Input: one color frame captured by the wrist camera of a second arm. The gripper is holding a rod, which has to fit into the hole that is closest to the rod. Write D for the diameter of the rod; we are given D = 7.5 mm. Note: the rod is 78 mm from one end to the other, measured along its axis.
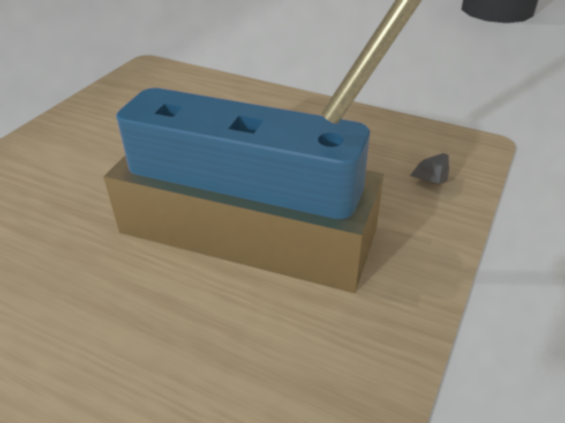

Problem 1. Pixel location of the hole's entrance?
(330, 139)
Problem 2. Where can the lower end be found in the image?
(329, 117)
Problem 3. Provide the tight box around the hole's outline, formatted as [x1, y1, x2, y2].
[317, 132, 343, 147]
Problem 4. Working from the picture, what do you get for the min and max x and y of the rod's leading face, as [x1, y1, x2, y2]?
[321, 111, 338, 124]
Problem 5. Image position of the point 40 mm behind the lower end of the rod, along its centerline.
(394, 20)
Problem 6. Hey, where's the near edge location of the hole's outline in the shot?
(330, 147)
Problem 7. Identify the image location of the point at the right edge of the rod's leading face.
(338, 123)
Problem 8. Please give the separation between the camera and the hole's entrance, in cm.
20.5 cm
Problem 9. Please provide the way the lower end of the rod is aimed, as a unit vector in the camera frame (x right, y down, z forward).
[-0.50, 0.73, 0.45]
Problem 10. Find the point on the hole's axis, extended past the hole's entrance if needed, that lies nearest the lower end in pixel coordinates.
(331, 119)
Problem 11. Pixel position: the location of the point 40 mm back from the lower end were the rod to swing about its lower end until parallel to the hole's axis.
(335, 8)
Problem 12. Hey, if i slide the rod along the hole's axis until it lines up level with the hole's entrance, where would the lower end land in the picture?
(328, 137)
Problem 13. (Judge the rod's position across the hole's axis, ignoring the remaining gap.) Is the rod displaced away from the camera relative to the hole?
Yes
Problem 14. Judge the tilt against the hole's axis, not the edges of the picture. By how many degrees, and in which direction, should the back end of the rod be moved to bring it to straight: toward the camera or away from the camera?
12.0°, toward the camera
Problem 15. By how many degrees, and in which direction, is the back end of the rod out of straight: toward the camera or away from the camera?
12.0°, away from the camera
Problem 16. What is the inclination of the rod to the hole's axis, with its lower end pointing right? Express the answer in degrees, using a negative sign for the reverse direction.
-29.9
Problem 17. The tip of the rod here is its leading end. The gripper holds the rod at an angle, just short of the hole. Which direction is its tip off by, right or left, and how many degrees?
Left, 29.9 degrees
